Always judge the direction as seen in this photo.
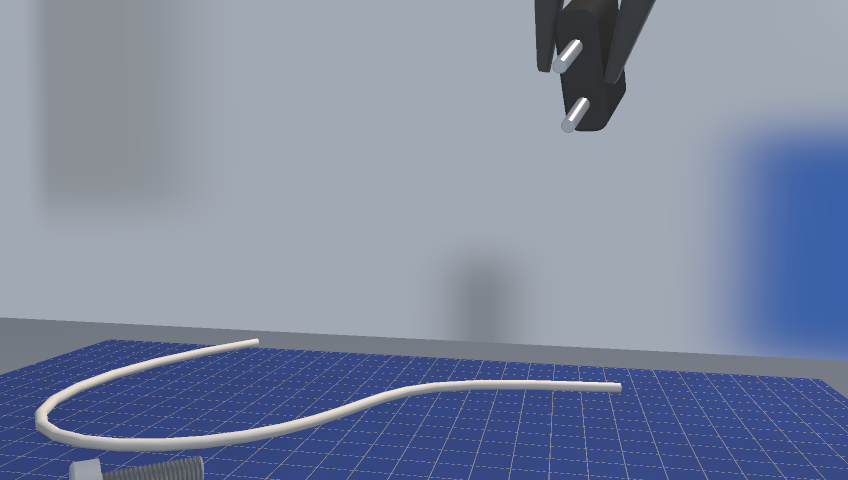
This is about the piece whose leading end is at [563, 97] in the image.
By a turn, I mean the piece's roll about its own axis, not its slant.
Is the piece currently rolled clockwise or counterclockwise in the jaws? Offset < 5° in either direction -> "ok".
Counterclockwise
